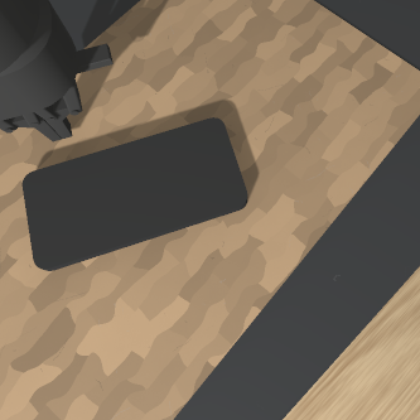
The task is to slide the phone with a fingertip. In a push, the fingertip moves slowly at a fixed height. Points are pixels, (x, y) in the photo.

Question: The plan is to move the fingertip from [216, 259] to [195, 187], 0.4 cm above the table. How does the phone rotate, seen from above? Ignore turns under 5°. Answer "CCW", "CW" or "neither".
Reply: CCW
